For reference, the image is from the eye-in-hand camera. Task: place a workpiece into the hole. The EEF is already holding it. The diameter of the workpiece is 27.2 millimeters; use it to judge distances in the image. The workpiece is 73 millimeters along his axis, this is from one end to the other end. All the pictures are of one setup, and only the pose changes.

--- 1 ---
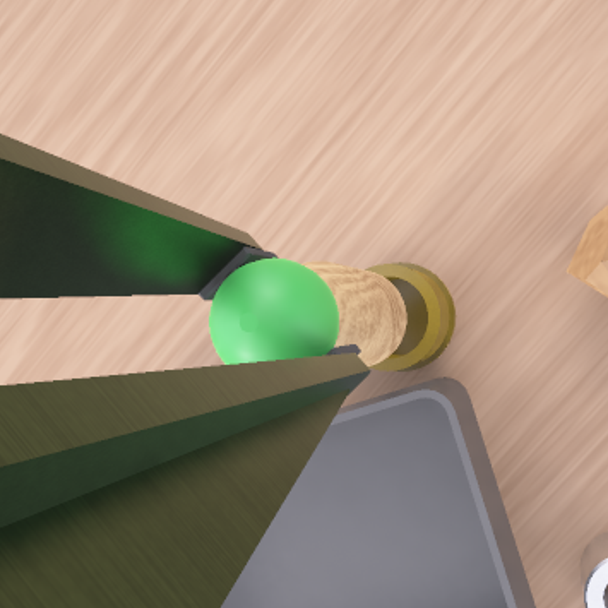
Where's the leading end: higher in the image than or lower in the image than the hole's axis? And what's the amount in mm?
0.0 mm

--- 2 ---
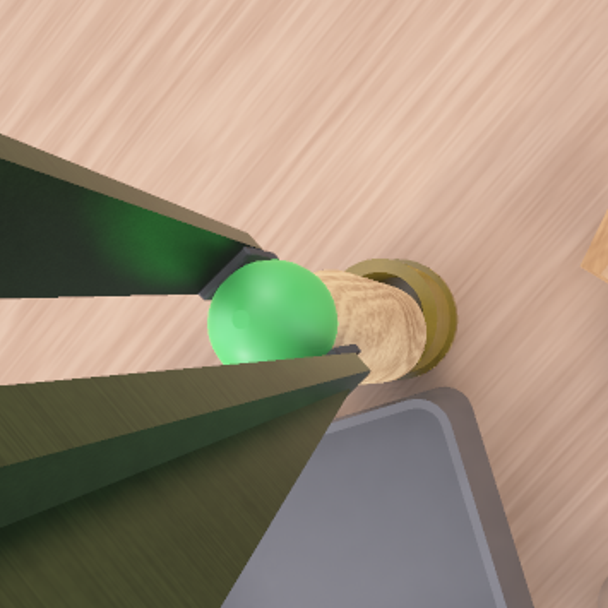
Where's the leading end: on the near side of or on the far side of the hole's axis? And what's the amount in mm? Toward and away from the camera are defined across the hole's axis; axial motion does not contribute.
3.6 mm to the near side
